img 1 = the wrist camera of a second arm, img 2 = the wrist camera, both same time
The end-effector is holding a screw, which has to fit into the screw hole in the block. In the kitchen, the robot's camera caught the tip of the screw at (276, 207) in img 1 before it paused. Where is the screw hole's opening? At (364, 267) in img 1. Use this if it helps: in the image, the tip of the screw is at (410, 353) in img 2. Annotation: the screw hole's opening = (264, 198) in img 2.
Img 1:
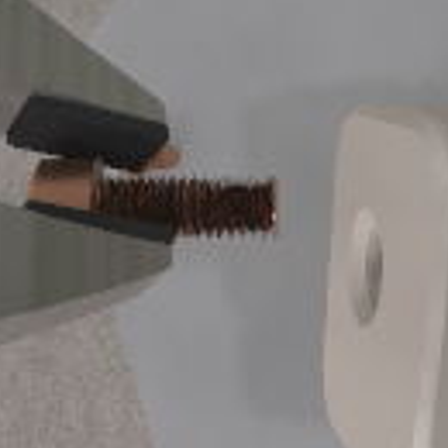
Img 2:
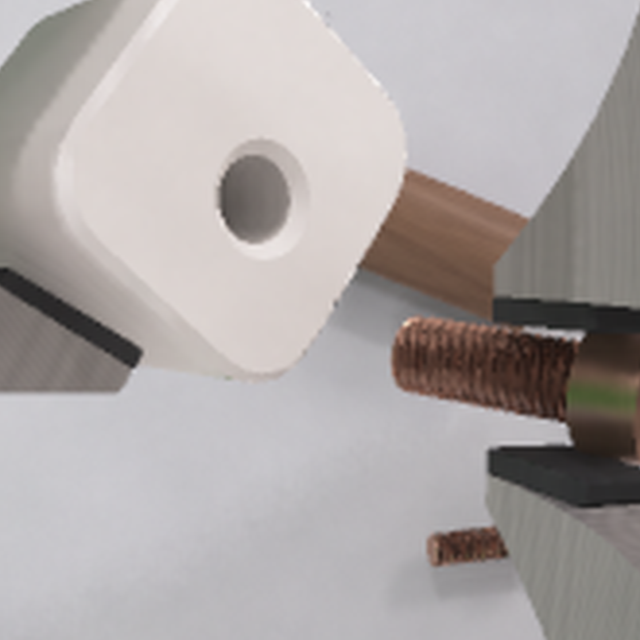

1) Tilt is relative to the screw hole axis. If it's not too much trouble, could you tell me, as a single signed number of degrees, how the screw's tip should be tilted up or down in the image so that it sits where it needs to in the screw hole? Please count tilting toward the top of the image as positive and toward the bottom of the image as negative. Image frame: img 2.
-4°
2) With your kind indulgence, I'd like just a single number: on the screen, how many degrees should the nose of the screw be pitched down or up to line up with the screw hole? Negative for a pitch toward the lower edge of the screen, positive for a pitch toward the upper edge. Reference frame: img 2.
-4°
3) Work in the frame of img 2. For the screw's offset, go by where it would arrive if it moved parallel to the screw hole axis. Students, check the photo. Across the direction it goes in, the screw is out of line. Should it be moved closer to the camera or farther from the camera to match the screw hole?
Closer
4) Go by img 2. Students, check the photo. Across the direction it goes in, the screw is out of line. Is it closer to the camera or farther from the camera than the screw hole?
Farther
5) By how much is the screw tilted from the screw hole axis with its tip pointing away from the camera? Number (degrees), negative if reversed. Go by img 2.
-11
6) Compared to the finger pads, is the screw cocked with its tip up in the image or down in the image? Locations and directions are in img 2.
Up
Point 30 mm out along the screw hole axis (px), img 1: (63, 265)
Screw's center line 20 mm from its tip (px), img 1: (111, 208)
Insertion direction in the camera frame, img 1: [1.00, 0.01, -0.08]
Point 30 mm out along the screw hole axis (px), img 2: (495, 182)
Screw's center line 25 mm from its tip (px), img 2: (630, 391)
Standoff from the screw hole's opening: 4.7 mm
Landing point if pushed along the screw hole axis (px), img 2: (380, 350)
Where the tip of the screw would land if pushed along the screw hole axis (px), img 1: (314, 207)
